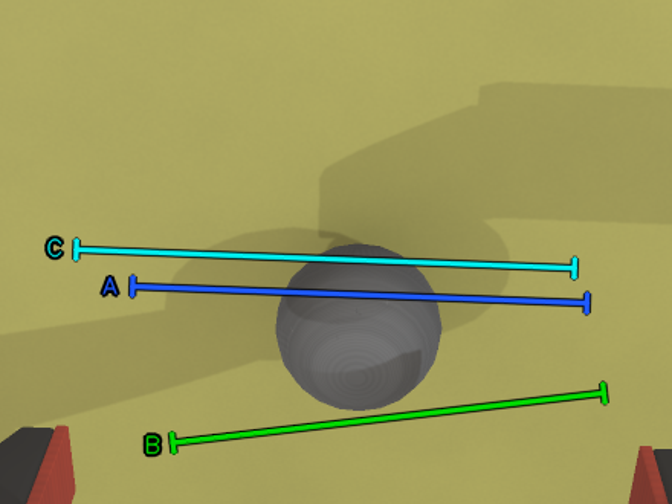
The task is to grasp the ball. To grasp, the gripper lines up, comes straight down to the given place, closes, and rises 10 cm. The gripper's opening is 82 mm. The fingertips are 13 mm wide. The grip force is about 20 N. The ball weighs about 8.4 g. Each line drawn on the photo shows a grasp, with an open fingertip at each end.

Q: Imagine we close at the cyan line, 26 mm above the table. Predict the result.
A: The fingers miss it, and close on air.
